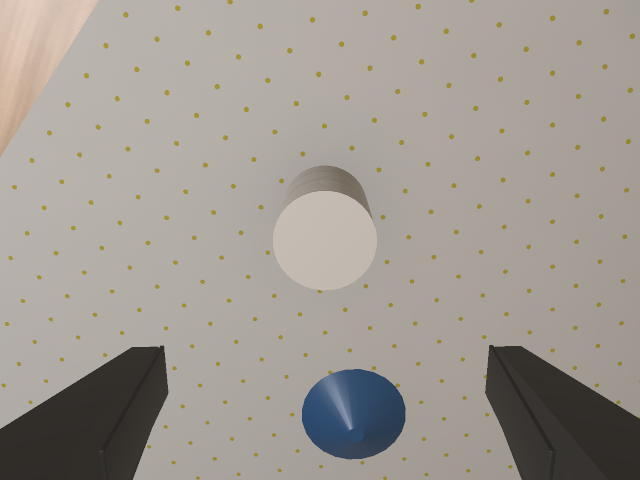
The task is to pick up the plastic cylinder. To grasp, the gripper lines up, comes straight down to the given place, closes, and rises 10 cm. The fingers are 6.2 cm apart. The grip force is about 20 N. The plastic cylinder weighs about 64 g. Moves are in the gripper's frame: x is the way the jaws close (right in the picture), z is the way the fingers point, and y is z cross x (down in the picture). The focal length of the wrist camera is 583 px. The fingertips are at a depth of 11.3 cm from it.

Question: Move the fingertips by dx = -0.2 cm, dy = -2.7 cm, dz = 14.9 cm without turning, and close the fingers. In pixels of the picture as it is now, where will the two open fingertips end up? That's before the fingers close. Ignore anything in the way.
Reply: (247, 135) and (393, 134)

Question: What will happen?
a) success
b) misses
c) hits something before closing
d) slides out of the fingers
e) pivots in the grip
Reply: b
